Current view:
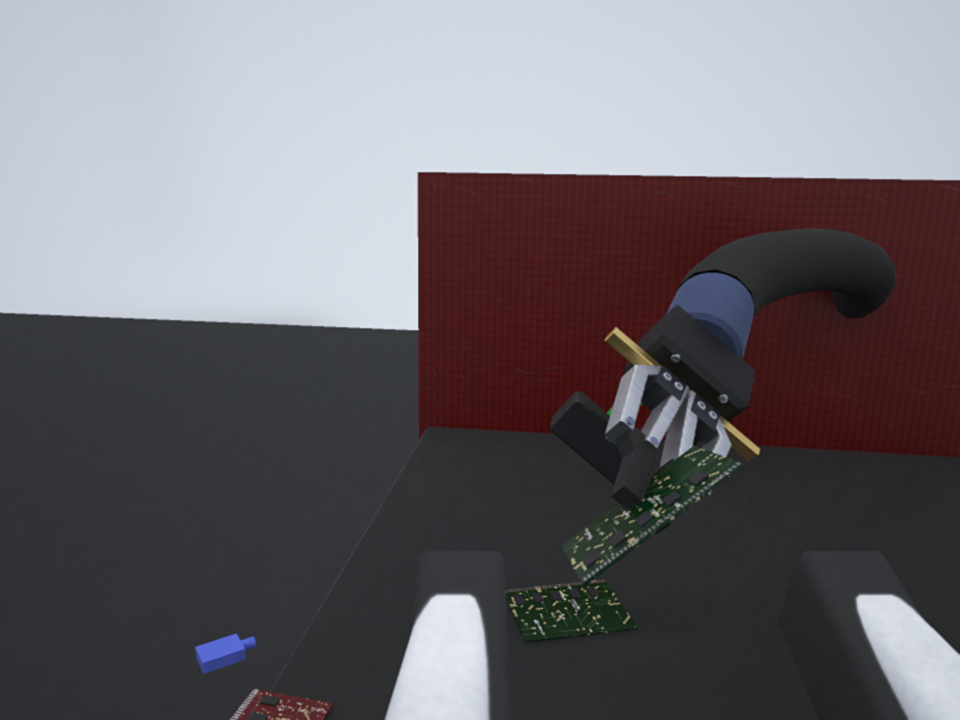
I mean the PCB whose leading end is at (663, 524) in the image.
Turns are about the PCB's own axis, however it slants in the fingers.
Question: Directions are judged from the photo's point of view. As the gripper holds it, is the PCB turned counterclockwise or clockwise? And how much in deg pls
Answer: 13 deg clockwise
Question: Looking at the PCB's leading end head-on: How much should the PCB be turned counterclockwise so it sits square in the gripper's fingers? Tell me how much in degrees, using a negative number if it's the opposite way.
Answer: 13
